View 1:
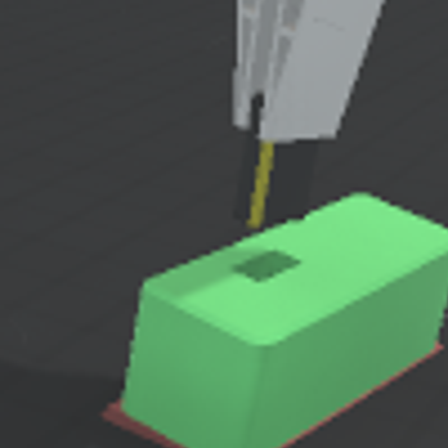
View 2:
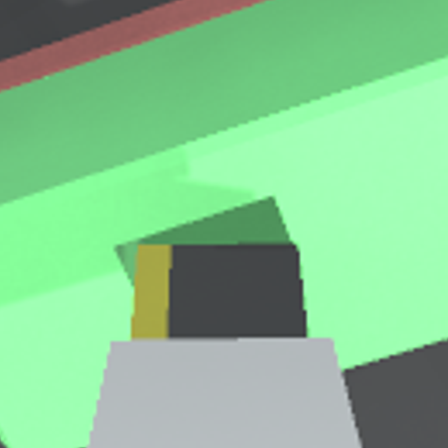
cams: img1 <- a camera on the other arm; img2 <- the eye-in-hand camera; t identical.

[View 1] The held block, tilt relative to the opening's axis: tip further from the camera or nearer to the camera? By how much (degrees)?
nearer, 1°

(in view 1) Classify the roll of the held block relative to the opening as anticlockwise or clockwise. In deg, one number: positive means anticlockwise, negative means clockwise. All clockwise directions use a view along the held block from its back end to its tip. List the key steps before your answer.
Across its tip, its midline runs from (240, 223) to (296, 216)
Matched to the opening, that would run from (248, 227) to (288, 212)
So it's rolled about 19° clockwise
Answer: -19

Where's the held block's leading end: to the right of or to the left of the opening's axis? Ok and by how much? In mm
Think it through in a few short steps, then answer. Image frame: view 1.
Tip at (268, 219), opening at (266, 265)
Gap along the axis ≈ 8.8 mm
Pushed straight in, it lands at (260, 257)
Its miss has a component of 7.4 px to the left
Scale that way ≈ 4.74 px/mm
Offset = 7.4 / 4.74 = 1.6 mm
Answer: left, 1.6 mm

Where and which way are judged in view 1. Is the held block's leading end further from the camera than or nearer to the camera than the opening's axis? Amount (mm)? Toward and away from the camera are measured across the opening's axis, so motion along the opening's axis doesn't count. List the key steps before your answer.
View 1: tip at (268, 219), opening at (266, 265)
View 2: tip at (218, 268), opening at (206, 252)
Let g be the gap along the axis, d the offset away from view 1's camera, and s the offset to the right in view 1
s ≈ -1.6 mm
In view 1 it looks 9.4 mm out along the axis: 0.91 g + 0.41 d = 9.4
In view 2 it looks 1.5 mm out along the axis: 0.53 g - 0.64 d + 0.55 s = 1.5
Solving: g = 8.7 mm, d = 3.5 mm
Answer: further, 3.5 mm
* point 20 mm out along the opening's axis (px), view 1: (285, 178)
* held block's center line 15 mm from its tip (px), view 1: (280, 153)
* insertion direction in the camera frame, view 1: [-0.17, 0.93, 0.34]
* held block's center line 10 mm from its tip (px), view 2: (219, 326)
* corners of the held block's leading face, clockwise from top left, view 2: (137, 243), (298, 240), (297, 292), (140, 295)
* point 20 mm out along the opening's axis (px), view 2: (208, 371)
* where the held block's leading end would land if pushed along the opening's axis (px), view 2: (216, 220)
